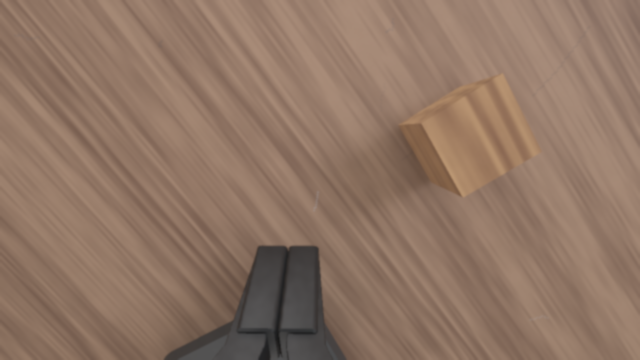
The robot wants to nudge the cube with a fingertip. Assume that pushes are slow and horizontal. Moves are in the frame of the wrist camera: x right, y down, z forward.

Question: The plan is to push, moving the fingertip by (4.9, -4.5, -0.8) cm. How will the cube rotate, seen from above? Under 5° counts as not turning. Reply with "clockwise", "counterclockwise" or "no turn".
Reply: clockwise

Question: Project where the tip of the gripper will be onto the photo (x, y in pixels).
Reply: (455, 110)
